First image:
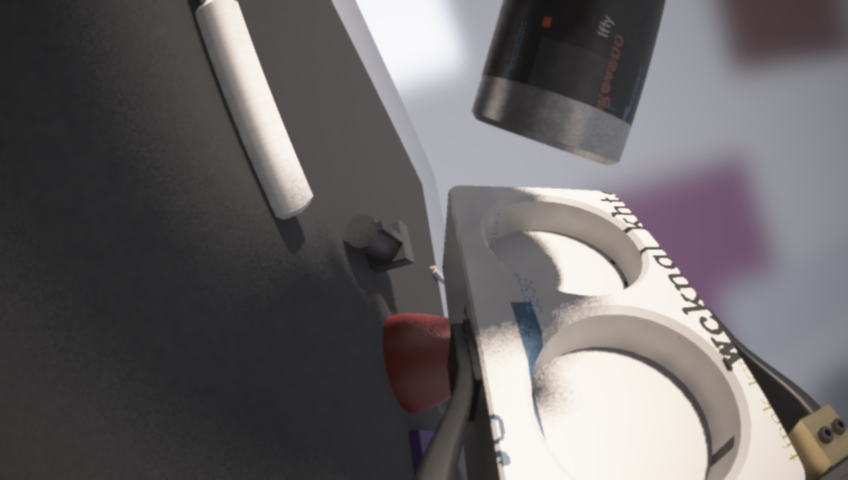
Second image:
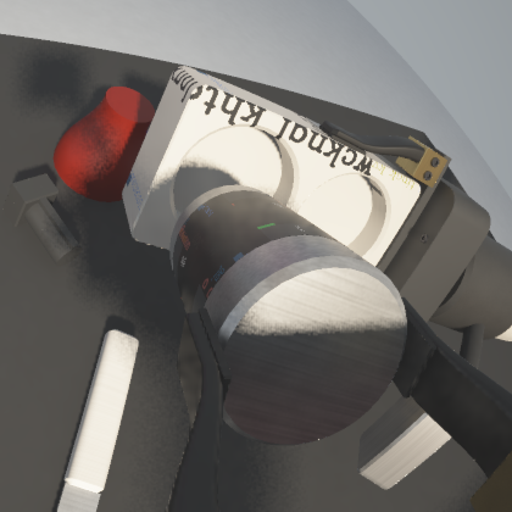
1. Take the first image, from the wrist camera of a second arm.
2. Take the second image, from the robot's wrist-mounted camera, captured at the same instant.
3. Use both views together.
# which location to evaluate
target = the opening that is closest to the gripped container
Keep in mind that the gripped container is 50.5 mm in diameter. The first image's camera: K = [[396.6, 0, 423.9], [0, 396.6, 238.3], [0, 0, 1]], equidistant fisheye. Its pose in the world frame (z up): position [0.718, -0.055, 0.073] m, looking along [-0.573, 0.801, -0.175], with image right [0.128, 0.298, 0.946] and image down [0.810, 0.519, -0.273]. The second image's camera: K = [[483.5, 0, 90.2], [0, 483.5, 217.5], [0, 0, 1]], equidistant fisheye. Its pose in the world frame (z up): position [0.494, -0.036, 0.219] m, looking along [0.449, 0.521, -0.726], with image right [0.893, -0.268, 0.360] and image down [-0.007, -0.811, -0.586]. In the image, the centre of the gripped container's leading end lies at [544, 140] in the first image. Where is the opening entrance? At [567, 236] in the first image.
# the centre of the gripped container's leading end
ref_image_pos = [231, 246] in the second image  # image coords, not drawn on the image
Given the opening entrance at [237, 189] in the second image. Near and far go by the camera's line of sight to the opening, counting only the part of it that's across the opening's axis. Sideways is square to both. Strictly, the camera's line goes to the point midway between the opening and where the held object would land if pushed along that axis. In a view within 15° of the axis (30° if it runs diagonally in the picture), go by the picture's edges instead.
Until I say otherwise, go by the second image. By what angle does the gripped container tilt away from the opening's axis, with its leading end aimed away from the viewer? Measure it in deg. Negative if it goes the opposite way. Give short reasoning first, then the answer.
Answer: Leading end at [231, 246]
50 mm back along its center line: [267, 294]
If it were straight, that would be at [275, 331]
The difference has a component of 30.6 px toward the viewer
At about 2.15 px/mm, that's 30.6 / 2.15 = 14.2 mm
Its tail end leans asin(14.2 / 50) = 16° that way, so its leading end points away from the viewer
Answer: 16
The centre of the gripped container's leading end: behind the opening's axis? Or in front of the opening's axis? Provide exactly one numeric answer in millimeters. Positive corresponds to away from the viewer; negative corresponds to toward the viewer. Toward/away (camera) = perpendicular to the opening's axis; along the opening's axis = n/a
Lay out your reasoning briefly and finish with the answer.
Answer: The second image: leading end at [231, 246], opening at [237, 189]
The first image: leading end at [544, 140], opening at [567, 236]
Let g be the gap along the axis, d the offset away from the second image's camera, and s the offset to the right in the second image
s ≈ -14.8 mm
In the second image it looks 17.3 mm out along the axis: 0.54 g + 0.84 d + 0.05 s = 17.3
In the first image it looks 28.0 mm out along the axis: 0.87 g - 0.5 d - 0.06 s = 28.0
Solving: g = 31.8 mm, d = 1.1 mm
Answer: 1.1
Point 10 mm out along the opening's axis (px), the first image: [573, 211]
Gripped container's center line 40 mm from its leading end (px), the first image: [578, 25]
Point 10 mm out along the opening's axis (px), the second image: [244, 200]
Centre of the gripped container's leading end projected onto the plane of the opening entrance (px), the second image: [210, 208]
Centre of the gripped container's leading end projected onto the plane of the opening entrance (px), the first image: [528, 224]
